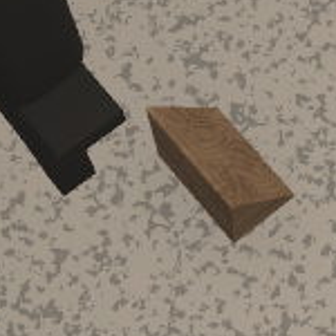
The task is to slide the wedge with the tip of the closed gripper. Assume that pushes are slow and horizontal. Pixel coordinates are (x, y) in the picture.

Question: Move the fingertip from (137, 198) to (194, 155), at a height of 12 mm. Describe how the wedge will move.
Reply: It slides, and turns clockwise by about 20° (seen from above).
